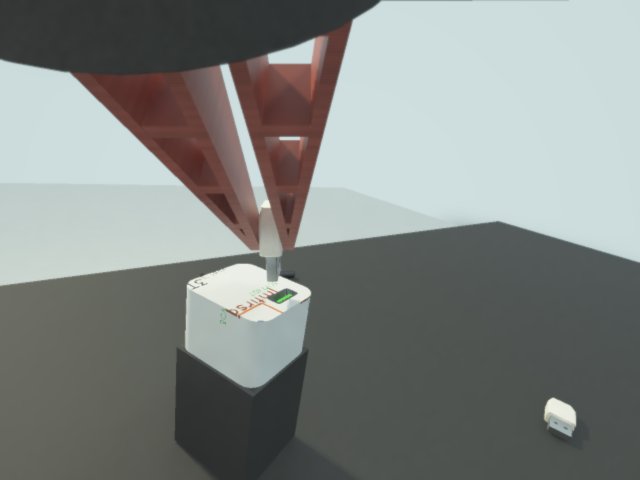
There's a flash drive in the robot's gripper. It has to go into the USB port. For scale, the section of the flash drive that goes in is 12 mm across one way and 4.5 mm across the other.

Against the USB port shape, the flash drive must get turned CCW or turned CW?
CW
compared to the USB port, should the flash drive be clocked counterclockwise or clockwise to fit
clockwise
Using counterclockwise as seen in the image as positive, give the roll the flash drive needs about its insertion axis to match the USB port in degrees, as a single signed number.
-31
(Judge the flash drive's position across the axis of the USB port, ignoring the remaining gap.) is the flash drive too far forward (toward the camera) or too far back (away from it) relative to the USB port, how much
too far forward, 1.5 mm
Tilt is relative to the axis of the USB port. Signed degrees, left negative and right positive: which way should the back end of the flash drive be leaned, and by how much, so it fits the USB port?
+8°
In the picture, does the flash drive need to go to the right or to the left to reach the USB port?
It needs to go to the right.
